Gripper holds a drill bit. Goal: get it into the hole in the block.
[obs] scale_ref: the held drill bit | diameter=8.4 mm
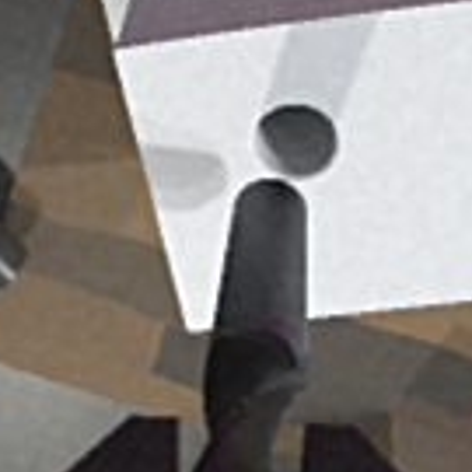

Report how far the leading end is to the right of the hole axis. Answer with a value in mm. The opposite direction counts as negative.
-2.4
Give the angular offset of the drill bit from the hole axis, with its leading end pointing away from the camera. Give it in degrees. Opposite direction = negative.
13.8
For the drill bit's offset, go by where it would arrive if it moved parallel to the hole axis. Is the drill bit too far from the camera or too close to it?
Too far from the camera, by 5.2 mm.
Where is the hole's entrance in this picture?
(294, 142)
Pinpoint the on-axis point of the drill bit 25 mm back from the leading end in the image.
(262, 302)
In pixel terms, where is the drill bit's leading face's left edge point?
(240, 209)
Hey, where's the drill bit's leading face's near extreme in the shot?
(271, 182)
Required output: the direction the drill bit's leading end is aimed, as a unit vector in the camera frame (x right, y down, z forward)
[0.07, -0.44, 0.89]
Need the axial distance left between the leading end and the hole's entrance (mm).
6.4 mm
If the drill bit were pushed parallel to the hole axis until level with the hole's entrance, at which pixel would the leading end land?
(271, 180)
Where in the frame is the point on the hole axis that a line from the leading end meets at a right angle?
(293, 172)
